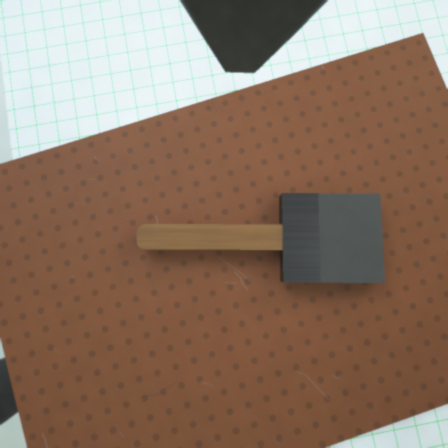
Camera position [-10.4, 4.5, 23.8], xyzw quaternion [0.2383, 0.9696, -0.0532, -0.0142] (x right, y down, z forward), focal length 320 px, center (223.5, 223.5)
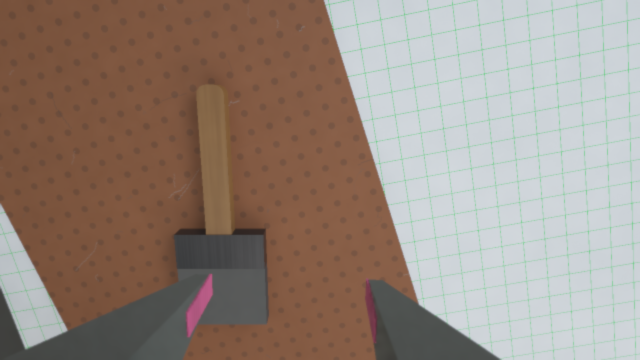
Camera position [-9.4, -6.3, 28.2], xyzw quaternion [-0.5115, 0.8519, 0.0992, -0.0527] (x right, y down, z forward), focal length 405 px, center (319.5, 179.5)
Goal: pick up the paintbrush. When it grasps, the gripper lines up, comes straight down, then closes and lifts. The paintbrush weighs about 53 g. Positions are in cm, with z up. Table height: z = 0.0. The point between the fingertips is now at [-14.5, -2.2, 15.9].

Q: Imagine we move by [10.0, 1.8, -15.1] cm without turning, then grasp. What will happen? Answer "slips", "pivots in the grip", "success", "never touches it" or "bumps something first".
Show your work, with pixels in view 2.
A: Open fingertips: [171, 62] and [249, 64]
Their height above the table: 0.8 cm
Way in: clear.
Between the pads: nothing. They close 1.0 cm to the side of it.
Answer: never touches it

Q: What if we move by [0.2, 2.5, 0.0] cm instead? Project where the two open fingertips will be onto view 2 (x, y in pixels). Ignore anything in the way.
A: [146, 309] and [297, 314]

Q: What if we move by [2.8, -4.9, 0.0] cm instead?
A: [302, 141] and [469, 146]

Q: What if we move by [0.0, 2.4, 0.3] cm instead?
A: [147, 319] and [301, 324]

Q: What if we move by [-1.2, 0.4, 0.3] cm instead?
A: [219, 323] and [372, 328]

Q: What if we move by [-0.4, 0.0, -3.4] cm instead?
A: [239, 254] and [362, 258]

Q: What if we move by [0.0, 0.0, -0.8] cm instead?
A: [218, 273] and [363, 278]
